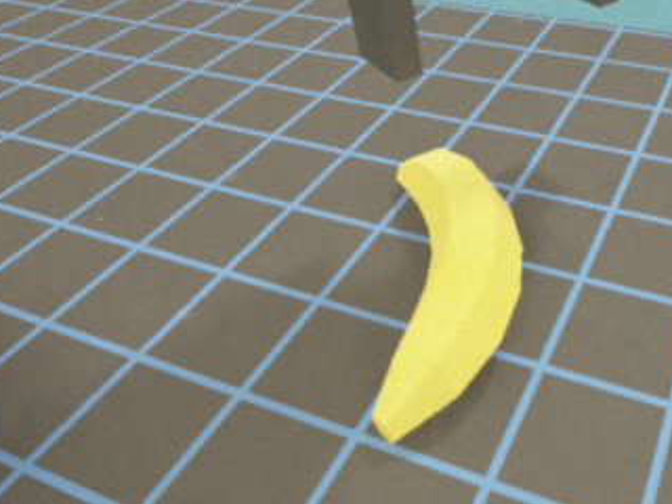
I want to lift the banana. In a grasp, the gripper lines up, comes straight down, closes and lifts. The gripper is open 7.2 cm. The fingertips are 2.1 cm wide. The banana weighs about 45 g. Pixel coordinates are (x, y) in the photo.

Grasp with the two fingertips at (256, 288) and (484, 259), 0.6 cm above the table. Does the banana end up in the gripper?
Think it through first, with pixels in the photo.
Way in: a finger hits the banana at (482, 221).
Answer: No.
